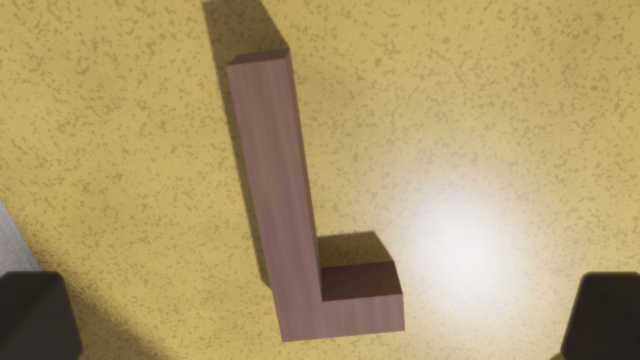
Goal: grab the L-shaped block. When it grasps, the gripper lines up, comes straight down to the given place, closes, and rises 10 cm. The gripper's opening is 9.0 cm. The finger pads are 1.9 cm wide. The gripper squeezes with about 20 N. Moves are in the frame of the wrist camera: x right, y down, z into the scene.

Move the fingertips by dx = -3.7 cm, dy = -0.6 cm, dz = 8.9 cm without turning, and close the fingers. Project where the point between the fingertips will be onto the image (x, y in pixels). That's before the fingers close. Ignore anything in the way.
(223, 228)

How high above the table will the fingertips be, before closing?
1.2 cm

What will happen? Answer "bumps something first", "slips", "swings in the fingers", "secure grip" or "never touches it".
secure grip

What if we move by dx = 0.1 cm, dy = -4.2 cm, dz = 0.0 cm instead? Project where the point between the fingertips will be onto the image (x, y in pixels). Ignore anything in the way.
(328, 80)

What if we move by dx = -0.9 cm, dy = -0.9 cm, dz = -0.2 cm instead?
(270, 263)
